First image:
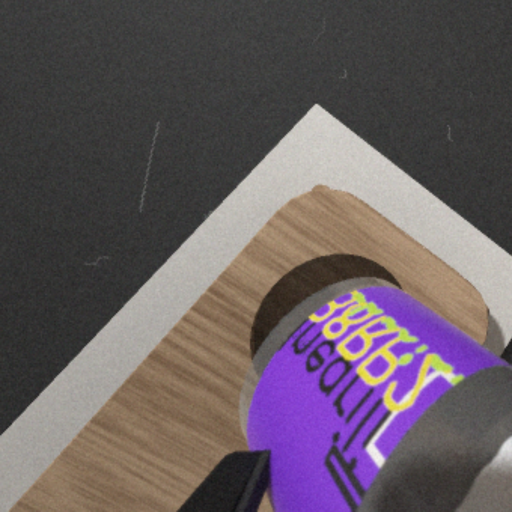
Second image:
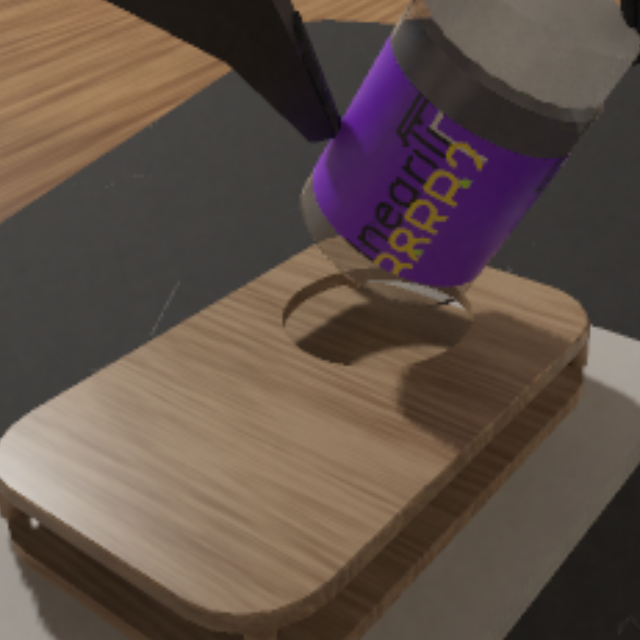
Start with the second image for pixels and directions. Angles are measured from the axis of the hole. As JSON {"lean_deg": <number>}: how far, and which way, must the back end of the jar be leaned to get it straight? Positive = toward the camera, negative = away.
{"lean_deg": -13}
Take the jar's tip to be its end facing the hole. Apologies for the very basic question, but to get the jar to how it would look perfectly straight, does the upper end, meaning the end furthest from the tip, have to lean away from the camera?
Yes
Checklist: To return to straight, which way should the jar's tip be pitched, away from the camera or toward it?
The tip should be pitched 13° toward the camera.
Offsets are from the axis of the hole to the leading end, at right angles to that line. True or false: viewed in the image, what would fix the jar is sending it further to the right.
False
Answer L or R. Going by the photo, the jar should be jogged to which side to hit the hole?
L
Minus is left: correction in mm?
-2.2 mm
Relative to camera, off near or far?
Near
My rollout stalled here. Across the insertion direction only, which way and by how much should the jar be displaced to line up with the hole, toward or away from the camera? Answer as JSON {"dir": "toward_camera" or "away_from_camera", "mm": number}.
{"dir": "away_from_camera", "mm": 0.7}
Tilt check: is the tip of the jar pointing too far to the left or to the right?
left
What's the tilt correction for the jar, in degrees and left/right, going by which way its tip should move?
28° right
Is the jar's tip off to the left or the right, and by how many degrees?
The left, 28°
